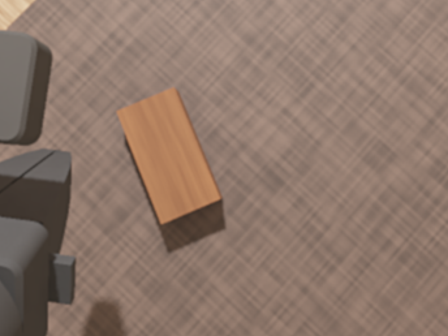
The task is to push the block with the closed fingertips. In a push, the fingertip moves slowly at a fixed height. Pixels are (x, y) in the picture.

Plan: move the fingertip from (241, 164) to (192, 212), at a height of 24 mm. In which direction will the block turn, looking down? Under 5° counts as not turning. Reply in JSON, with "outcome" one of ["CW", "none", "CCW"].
{"outcome": "CW"}
